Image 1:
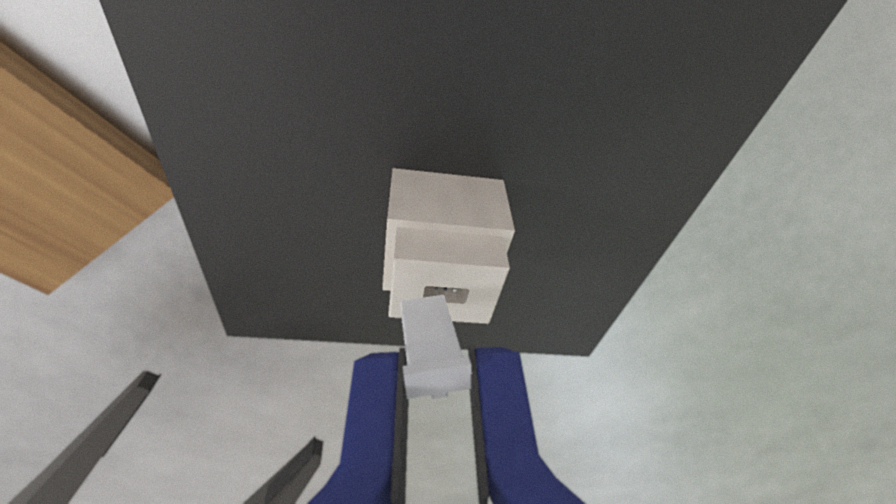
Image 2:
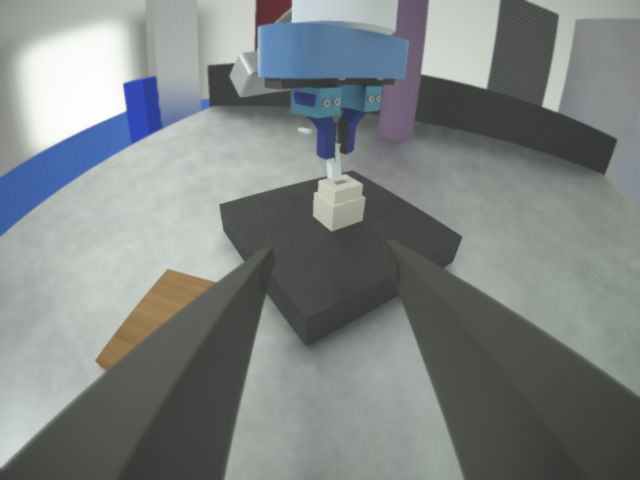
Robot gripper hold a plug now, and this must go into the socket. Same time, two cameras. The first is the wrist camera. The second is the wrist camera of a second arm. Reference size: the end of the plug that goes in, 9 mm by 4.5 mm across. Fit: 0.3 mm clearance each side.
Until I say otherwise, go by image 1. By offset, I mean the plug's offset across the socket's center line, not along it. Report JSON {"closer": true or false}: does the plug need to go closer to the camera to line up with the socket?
{"closer": false}
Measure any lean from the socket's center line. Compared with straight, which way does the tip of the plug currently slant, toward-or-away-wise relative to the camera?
Away from the camera
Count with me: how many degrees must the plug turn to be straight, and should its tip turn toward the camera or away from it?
19 degrees, toward the camera.
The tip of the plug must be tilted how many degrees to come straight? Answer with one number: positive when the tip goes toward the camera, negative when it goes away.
+19°
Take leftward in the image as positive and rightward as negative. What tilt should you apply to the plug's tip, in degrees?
-7°
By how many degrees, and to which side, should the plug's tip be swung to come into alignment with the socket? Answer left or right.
7 degrees, right
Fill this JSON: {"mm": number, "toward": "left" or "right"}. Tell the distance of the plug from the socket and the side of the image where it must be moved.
{"mm": 4.8, "toward": "right"}
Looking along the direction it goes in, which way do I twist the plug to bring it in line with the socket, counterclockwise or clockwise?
Twist it 10° clockwise.
